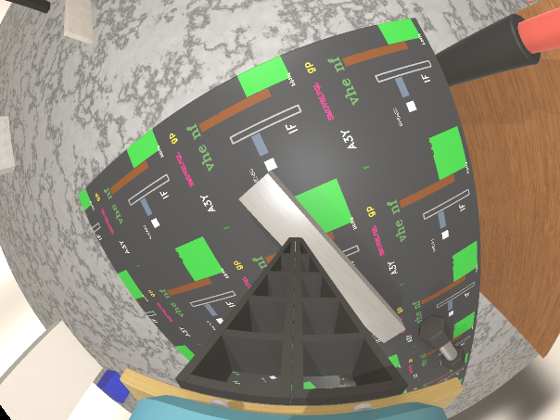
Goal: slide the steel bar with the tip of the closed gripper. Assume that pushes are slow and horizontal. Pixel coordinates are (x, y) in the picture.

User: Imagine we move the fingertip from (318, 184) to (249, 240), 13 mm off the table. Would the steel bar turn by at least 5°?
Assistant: Yes
